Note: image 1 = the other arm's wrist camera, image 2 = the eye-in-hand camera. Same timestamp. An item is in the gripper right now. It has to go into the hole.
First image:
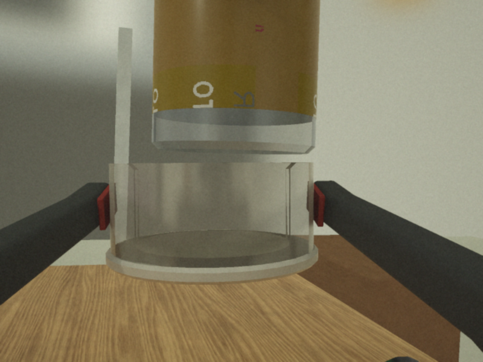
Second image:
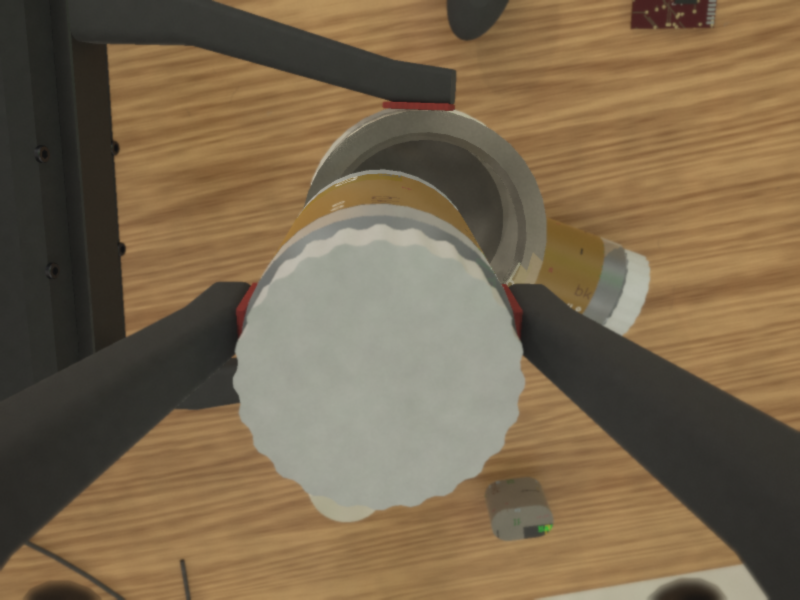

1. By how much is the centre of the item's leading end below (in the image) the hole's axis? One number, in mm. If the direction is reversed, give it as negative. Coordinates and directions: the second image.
6.0

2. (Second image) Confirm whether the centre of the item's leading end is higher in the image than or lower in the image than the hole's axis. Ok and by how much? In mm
6.0 mm lower

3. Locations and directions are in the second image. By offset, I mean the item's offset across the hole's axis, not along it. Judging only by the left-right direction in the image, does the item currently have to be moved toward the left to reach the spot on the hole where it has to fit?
No

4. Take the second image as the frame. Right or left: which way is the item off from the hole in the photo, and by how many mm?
Left, 11.8 mm

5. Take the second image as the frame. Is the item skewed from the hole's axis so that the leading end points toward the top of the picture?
Yes

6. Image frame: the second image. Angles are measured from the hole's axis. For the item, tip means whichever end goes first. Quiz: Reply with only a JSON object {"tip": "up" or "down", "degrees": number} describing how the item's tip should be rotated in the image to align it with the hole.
{"tip": "down", "degrees": 2}
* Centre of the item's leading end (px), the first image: (233, 151)
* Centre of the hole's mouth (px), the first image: (212, 163)
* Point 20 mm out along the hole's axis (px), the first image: (212, 102)
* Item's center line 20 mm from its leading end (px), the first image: (235, 86)
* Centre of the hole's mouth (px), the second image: (424, 237)
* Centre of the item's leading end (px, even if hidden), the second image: (380, 262)
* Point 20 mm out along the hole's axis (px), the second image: (428, 252)
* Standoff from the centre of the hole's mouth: 3.3 mm
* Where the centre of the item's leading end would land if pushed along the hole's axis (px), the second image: (380, 259)
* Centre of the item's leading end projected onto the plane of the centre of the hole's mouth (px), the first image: (233, 162)
